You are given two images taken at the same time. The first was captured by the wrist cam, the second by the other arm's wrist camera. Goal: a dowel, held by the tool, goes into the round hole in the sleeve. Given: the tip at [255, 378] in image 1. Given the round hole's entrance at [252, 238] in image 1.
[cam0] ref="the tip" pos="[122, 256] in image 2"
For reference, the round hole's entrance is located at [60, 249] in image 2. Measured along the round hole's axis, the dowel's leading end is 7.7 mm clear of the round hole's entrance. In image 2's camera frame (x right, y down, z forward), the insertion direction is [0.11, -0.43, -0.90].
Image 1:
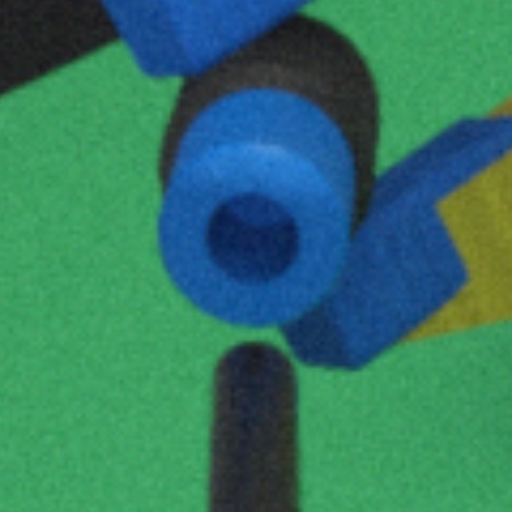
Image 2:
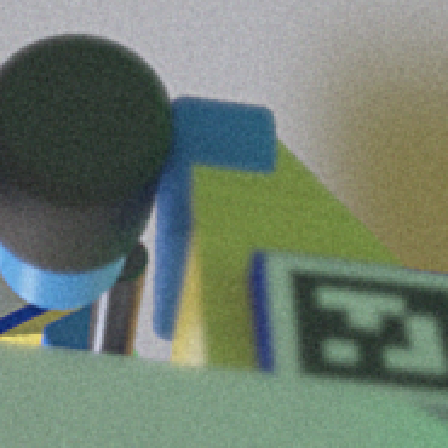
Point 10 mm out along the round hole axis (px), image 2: [56, 279]
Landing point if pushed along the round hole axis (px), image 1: [262, 339]
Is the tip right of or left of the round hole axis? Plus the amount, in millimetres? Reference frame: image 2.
Right, 6.8 mm
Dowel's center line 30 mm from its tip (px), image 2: [111, 346]
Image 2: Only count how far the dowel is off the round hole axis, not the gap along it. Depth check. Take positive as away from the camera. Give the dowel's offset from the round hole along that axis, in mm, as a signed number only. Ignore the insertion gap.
+3.3
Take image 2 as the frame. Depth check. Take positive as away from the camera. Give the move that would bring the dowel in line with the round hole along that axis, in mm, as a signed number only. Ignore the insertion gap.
-3.3
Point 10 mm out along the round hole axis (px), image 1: [242, 285]
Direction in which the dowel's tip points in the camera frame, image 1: [-0.07, -0.50, 0.86]
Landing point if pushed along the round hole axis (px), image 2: [128, 232]
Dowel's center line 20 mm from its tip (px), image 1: [254, 497]
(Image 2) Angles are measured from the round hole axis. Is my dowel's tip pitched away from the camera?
Yes.
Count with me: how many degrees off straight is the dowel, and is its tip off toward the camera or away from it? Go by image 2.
3 degrees, away from the camera.
